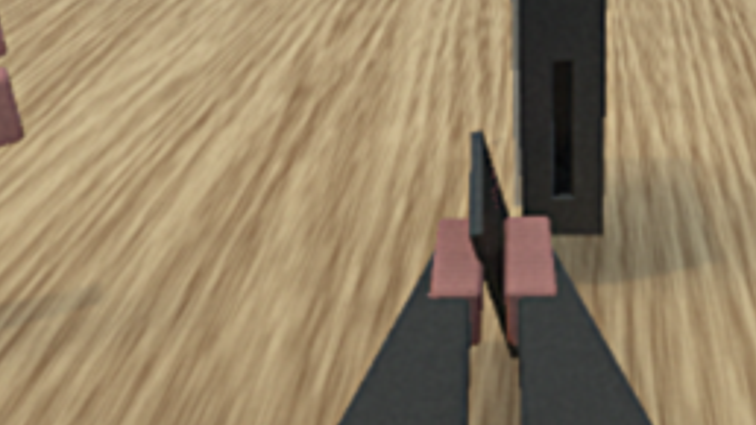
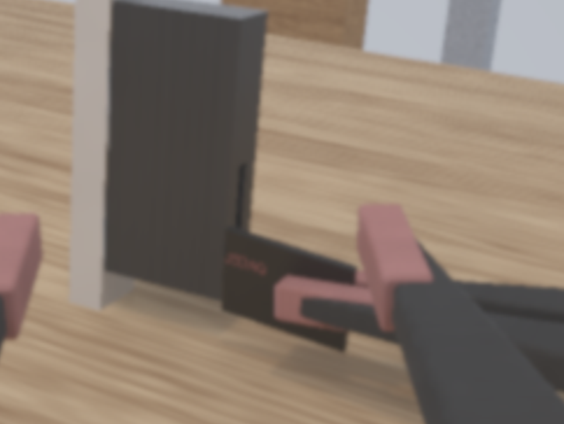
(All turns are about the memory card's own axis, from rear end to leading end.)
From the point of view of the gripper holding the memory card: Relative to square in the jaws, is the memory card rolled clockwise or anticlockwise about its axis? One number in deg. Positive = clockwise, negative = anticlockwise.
-14

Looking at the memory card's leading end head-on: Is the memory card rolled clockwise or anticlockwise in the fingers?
clockwise

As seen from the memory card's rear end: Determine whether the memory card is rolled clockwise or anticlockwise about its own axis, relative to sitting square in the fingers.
anticlockwise

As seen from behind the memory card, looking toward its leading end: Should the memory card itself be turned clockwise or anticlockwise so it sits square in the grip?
clockwise
